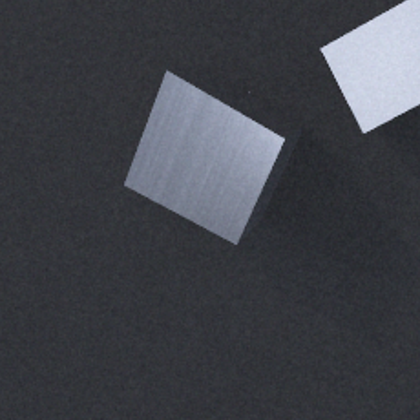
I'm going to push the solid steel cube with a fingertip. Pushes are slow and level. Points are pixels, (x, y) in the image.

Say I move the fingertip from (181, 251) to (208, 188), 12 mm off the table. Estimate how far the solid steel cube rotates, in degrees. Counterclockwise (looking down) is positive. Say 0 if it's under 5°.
0
